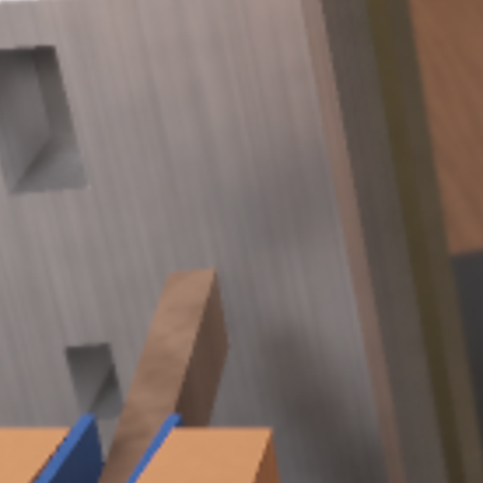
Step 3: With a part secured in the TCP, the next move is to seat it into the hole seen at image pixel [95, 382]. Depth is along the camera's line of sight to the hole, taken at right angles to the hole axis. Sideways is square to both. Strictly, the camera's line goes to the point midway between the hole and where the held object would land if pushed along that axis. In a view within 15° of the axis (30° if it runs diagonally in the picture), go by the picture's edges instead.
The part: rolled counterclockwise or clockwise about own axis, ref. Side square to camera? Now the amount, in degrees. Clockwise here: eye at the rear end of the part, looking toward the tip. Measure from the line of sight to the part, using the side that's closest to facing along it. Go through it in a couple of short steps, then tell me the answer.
Across its tip, its midline runs from [176, 310] to [223, 305]
Square to the camera, that would run from [176, 303] to [222, 312]
So it's rolled about 21° counterclockwise
So: 21° counterclockwise

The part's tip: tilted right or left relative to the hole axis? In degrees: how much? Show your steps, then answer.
Tip at [200, 307]
10 mm back along its center line: [179, 378]
If it were straight, that would be at [168, 376]
The difference has a component of 10.3 px right
At about 13.06 px/mm, that's 10.3 / 13.06 = 0.8 mm
Its rear end leans asin(0.8 / 10) = 5° that way, so its tip points left
So: 5° left

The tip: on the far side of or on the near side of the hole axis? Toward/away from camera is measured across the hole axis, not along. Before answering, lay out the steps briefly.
Tip at [200, 307], hole at [95, 382]
Gap along the axis ≈ 8.9 mm
Pushed straight in, it lands at [225, 252]
Its miss has a component of 168.5 px to the near side
Scale that way ≈ 9.68 px/mm
Offset = 168.5 / 9.68 = 17.4 mm
So: Near side

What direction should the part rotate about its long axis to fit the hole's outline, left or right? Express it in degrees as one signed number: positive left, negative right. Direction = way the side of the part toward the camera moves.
3
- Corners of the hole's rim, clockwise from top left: [63, 347], [109, 342], [127, 417], [82, 422]
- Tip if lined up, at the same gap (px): [64, 443]
